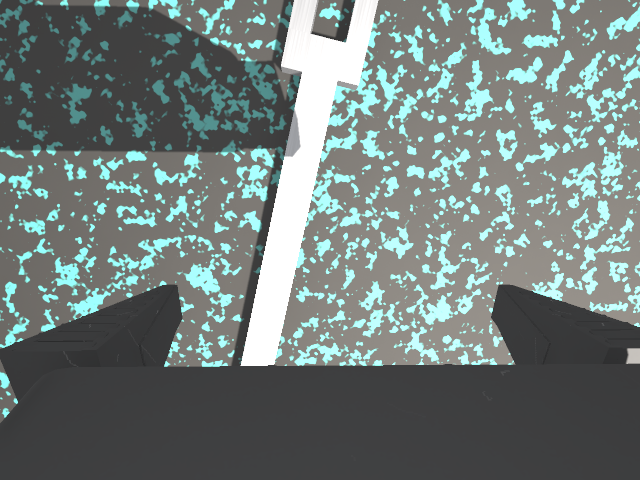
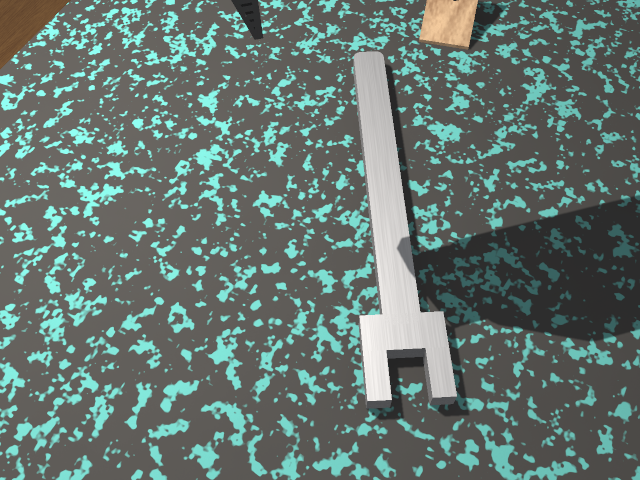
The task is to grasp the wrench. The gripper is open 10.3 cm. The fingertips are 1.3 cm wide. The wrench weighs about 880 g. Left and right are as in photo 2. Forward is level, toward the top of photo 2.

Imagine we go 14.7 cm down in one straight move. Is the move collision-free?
Yes
